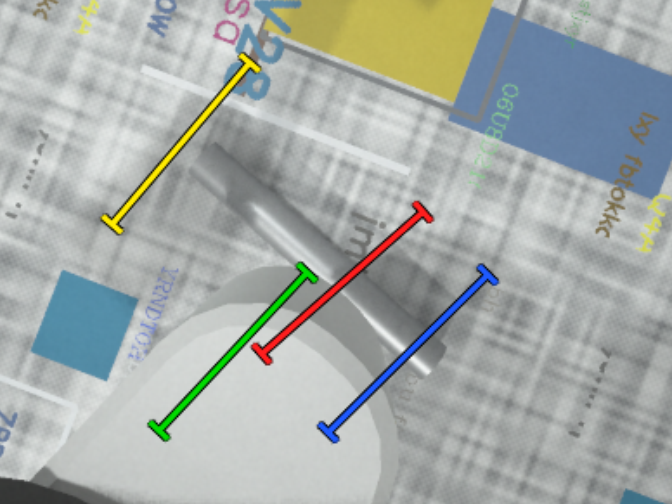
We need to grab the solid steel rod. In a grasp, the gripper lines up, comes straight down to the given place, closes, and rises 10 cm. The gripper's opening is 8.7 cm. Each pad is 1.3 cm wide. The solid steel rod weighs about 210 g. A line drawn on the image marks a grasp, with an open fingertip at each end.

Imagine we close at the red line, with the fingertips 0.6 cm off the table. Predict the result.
It's held firmly, and lifts cleanly.
